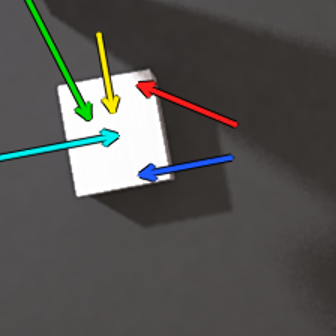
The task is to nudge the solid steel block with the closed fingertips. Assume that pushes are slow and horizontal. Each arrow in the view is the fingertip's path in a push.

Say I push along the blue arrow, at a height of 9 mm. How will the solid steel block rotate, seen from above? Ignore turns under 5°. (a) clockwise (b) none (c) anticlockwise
a
